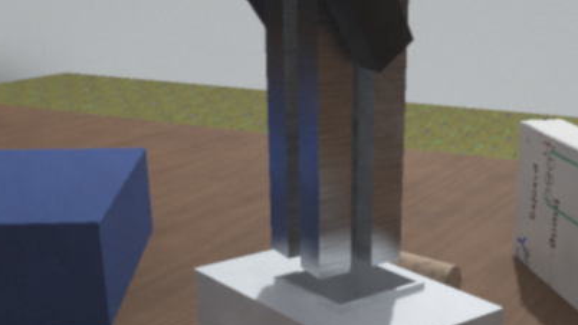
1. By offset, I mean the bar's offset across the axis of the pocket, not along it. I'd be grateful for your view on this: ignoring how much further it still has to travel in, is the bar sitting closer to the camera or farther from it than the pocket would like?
farther

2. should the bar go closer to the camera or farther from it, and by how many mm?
closer to the camera, 5.8 mm

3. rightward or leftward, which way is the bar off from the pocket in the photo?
leftward

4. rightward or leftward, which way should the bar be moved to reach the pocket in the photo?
rightward

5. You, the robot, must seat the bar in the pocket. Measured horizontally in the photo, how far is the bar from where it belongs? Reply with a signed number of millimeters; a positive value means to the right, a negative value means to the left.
-4.3 mm

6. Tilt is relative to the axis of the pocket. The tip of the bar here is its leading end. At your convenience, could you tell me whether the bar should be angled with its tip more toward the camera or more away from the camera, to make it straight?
Toward

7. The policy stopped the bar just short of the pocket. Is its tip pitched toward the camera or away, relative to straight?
Its tip is pitched away from the camera.

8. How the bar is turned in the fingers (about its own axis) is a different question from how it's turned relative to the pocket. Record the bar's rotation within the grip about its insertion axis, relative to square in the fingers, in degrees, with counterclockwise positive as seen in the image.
-5°

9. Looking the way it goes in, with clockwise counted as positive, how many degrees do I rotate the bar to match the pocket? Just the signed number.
-5
